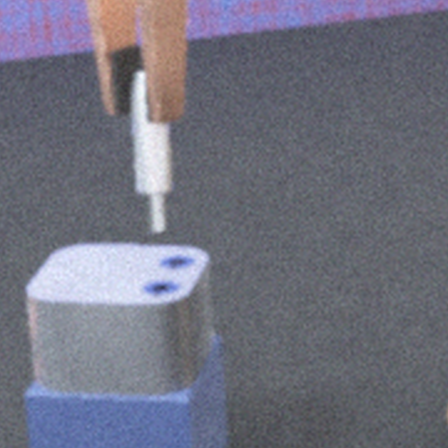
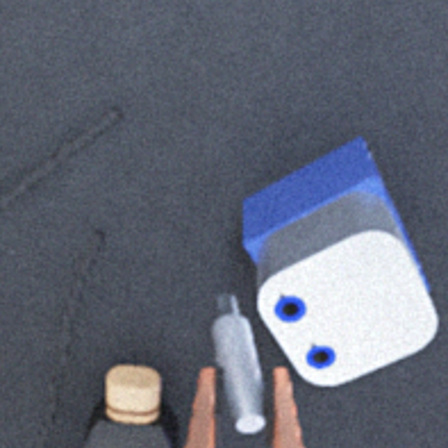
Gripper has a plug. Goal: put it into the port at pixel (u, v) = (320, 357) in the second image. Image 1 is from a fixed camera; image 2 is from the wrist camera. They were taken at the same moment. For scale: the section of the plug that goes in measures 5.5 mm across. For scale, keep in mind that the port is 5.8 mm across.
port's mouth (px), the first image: (177, 262)
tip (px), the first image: (158, 233)
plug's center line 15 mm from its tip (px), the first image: (154, 175)
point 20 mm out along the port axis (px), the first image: (173, 195)
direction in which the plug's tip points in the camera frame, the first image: [0.04, 0.97, 0.24]
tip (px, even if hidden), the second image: (223, 298)
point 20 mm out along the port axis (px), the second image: (326, 397)
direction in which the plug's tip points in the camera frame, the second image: [-0.16, -0.75, 0.64]
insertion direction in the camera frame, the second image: [0.00, -0.64, 0.77]
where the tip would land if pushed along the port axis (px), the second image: (225, 251)
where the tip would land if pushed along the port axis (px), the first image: (164, 323)
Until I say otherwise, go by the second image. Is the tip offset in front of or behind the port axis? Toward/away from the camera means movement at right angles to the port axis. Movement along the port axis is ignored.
in front
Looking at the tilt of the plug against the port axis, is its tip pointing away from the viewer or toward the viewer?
toward
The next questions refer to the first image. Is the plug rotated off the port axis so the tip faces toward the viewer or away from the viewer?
toward
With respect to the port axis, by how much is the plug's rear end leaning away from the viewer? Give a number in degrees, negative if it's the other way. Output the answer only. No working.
14
